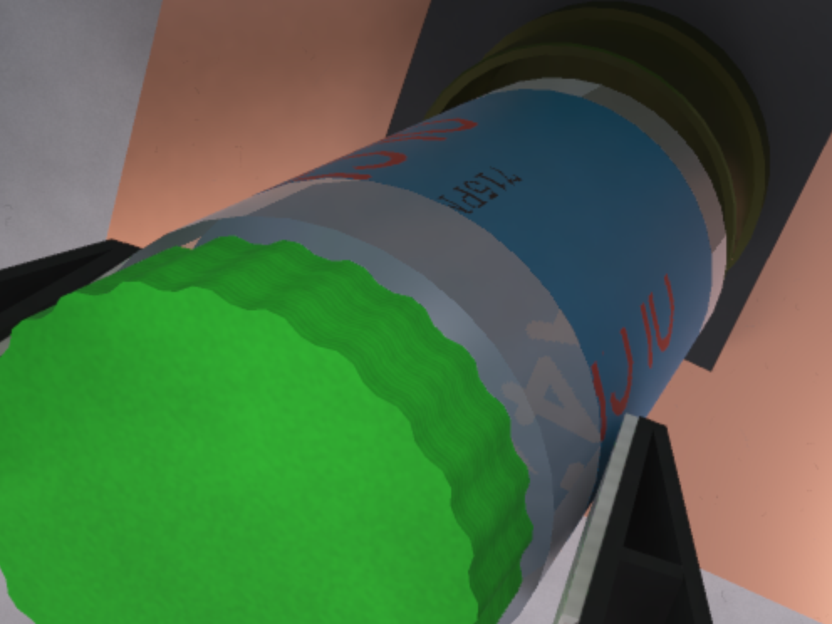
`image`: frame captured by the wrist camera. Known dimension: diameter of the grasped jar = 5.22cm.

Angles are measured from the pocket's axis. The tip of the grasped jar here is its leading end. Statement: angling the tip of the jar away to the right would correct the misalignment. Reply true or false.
false

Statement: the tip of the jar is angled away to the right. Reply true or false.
true

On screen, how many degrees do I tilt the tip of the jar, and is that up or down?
2°, up

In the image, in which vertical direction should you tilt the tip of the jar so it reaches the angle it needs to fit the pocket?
Up

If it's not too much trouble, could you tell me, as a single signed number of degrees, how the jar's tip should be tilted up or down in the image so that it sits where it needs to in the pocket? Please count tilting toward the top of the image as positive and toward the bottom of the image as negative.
+2°

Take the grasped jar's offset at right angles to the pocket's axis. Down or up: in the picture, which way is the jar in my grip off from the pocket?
down

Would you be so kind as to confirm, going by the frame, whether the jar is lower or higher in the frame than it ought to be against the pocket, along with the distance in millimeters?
Lower, 1 mm

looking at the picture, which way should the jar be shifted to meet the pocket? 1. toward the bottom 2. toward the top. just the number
2

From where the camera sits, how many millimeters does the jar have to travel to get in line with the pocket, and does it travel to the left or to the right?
3 mm, to the left

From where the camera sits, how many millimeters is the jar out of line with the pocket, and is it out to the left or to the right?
3 mm, to the right

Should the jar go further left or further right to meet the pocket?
left
